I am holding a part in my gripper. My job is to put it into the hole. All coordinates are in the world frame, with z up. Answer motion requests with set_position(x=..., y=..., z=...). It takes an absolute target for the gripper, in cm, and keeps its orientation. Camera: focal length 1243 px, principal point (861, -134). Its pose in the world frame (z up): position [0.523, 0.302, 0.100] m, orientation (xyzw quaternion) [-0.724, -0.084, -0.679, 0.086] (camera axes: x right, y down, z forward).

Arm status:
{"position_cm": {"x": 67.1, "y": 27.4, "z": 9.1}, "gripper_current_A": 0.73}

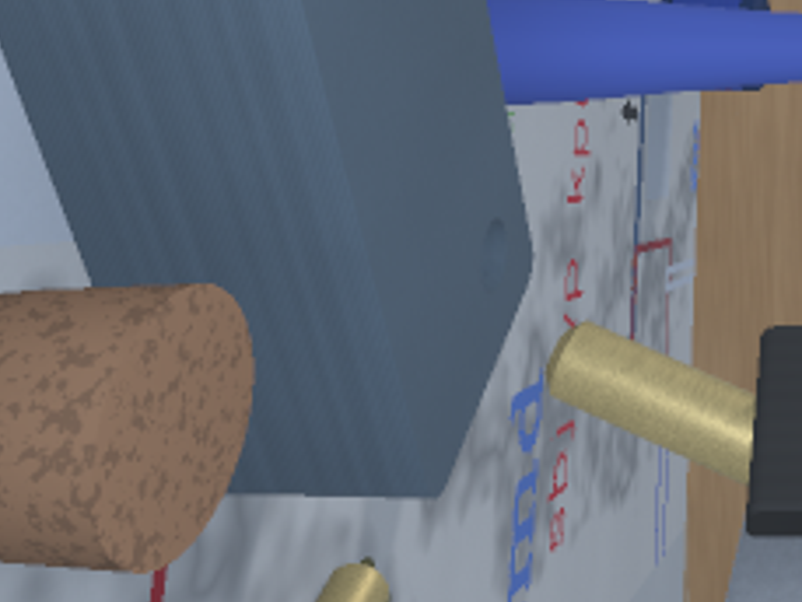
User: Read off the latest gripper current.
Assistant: 0.73 A
